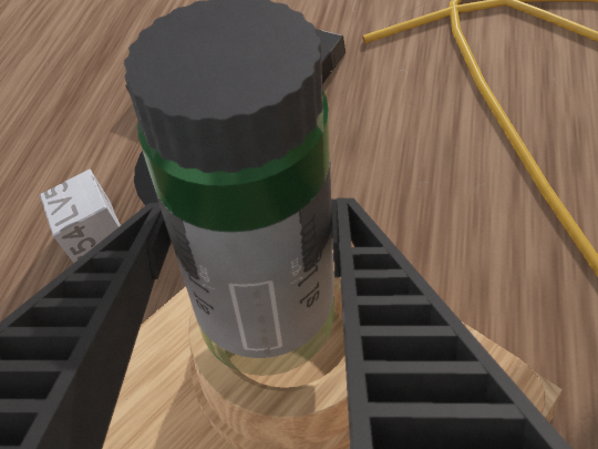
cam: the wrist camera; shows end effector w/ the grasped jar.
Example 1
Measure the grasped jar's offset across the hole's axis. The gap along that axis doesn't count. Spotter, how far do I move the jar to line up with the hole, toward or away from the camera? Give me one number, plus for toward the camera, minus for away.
-4.0 mm

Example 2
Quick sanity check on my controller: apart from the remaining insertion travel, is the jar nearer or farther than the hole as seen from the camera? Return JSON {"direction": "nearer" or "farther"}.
{"direction": "nearer"}

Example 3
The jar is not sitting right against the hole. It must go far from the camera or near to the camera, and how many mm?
Far from the camera, by 4.0 mm.

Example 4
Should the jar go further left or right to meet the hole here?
right

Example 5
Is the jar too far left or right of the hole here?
left

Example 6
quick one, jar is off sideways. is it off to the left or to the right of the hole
to the left

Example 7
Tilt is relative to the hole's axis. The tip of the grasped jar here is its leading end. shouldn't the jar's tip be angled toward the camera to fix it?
yes

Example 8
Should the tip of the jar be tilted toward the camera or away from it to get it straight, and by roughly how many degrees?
Toward the camera, 4°

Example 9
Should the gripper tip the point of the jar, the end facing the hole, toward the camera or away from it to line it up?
Toward the camera
